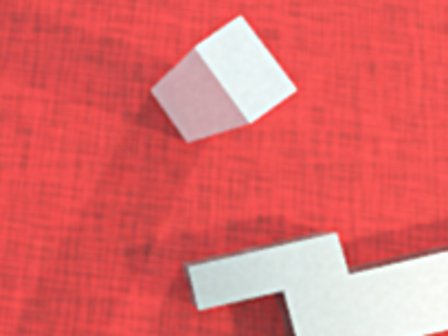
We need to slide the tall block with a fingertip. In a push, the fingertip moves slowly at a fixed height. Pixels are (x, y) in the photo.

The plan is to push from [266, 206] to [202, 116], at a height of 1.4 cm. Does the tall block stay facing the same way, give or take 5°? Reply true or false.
true
